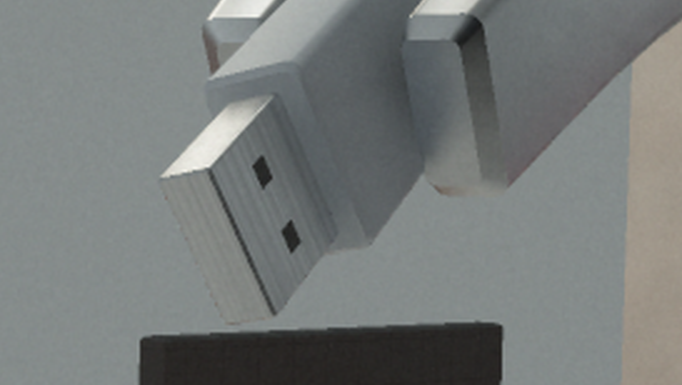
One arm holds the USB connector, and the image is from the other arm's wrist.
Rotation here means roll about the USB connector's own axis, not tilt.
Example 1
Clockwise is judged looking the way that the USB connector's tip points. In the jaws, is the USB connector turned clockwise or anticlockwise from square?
Clockwise
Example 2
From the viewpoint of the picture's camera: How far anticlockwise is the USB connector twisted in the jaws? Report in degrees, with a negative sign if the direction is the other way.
12
